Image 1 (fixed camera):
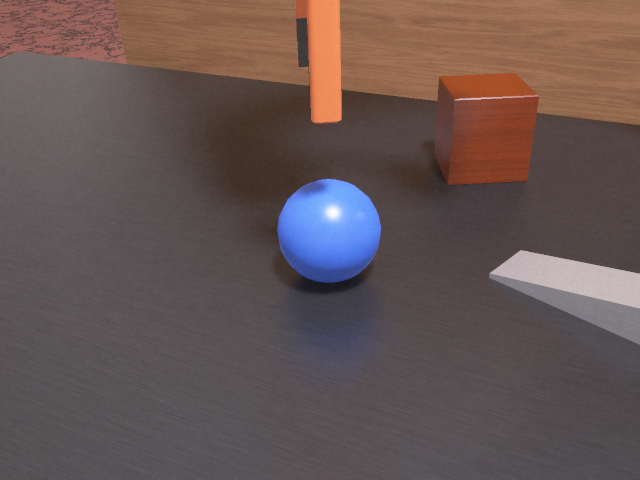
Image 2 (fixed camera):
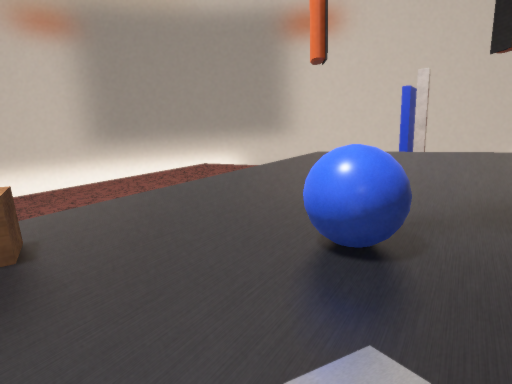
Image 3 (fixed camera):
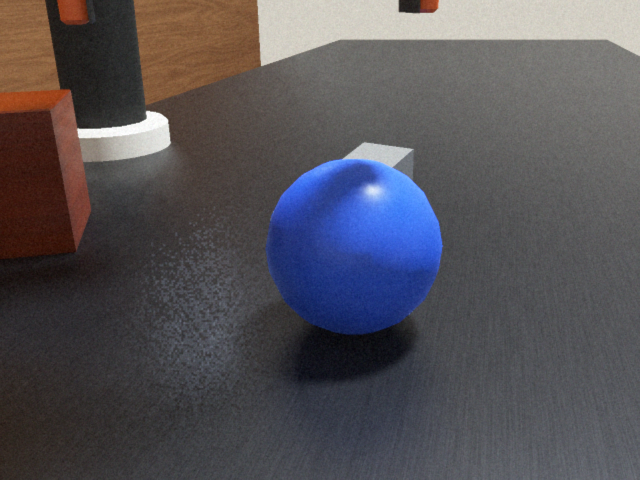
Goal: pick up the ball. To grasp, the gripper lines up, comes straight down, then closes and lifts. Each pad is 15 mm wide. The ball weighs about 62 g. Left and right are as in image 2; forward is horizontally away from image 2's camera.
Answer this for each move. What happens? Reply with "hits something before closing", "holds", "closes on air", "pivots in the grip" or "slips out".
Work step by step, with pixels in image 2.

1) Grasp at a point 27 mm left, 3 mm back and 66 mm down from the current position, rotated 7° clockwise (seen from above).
Open fingertips: (278, 185) and (443, 183)
Their height above the table: 36 mm
Way in: clear.
The fingers overlap it by 22 mm from their tips.
Width at the pads: 55 mm
Once gripped, the pads press on it about 10° from head-on.
Weight: about 62 g
Center of mass: (354, 195), 3 mm horizontally from the middle of where it's gripped
The pads can hold that.
Answer: holds
